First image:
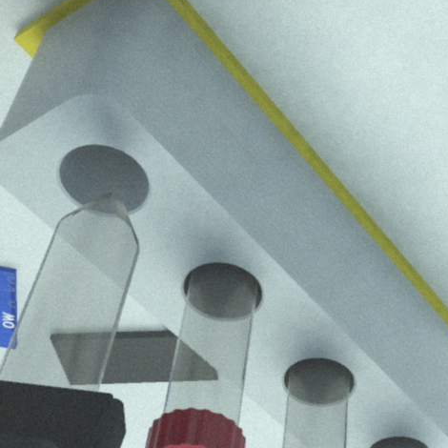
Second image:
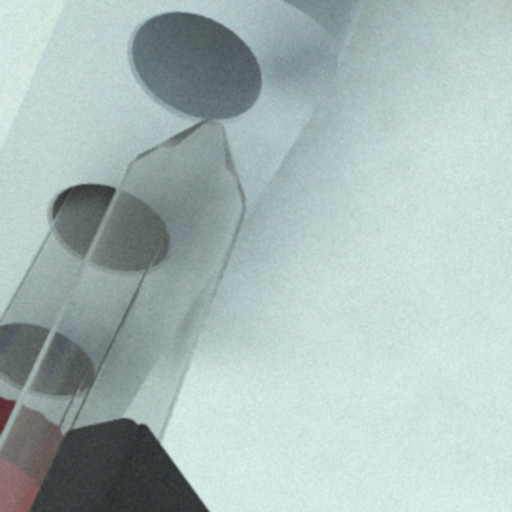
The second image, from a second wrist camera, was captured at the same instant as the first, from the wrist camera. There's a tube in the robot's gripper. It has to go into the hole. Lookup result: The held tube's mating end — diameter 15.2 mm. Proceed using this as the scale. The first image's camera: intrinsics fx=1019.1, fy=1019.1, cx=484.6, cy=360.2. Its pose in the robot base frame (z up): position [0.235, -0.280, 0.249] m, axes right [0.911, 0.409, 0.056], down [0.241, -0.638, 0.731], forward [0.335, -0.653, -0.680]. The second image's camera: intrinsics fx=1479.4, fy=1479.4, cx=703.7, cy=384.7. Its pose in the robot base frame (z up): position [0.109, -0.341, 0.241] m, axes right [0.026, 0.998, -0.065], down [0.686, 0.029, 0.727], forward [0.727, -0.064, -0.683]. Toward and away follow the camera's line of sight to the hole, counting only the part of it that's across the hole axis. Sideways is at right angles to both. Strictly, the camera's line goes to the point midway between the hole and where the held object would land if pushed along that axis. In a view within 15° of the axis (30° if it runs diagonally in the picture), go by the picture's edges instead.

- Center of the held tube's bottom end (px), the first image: (112, 200)
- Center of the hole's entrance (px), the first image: (104, 181)
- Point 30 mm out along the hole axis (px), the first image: (71, 281)
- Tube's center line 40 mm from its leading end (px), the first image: (64, 339)
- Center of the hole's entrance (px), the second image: (196, 69)
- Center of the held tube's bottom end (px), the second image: (211, 130)
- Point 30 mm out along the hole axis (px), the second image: (123, 212)
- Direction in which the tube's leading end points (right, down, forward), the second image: [0.01, -0.72, 0.70]
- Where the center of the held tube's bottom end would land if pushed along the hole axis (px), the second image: (233, 86)
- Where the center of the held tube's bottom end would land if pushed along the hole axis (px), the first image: (121, 169)
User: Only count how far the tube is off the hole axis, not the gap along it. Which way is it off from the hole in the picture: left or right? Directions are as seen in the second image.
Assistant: Right
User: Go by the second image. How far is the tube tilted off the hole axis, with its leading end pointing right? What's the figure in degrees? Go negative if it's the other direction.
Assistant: -2
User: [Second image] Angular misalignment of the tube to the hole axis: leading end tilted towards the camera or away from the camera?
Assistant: Away
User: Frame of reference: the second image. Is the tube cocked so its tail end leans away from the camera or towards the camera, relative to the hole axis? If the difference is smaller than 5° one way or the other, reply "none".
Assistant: none
